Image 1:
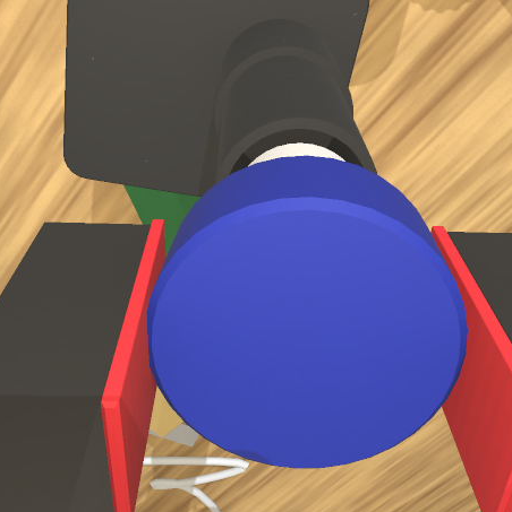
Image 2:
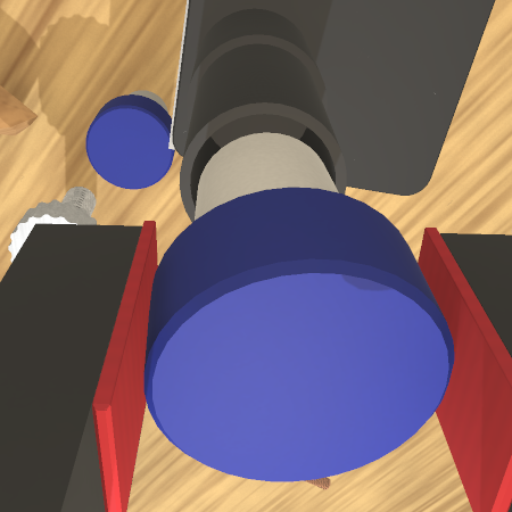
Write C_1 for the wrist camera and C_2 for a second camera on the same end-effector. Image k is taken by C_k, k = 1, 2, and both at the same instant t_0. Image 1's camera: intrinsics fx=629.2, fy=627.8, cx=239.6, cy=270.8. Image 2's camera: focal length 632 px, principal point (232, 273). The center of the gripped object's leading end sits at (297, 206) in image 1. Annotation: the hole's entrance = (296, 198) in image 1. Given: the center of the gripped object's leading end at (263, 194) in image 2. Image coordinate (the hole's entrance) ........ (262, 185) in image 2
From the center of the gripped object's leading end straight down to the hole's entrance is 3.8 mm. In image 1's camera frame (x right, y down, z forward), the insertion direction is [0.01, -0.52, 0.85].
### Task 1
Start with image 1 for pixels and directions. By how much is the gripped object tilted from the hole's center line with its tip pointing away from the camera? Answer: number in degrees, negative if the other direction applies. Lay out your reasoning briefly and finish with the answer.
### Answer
Tip at (297, 206)
30 mm back along its center line: (300, 285)
If it were straight, that would be at (313, 302)
The difference has a component of 17.7 px toward the camera
At about 6.13 px/mm, that's 17.7 / 6.13 = 2.9 mm
Its back end leans asin(2.9 / 30) = 6° that way, so its tip points away from the camera
Final answer: 6
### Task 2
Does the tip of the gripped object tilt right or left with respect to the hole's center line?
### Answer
right
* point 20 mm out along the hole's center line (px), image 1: (305, 252)
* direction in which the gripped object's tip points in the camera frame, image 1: [0.07, -0.44, 0.89]
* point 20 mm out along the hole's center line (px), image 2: (267, 238)
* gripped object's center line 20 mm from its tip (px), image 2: (276, 260)
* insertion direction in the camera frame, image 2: [0.01, -0.52, 0.85]
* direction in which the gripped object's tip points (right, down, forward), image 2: [-0.05, -0.59, 0.80]
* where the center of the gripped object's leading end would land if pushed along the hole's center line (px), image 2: (262, 185)
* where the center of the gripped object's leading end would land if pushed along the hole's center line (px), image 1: (296, 197)
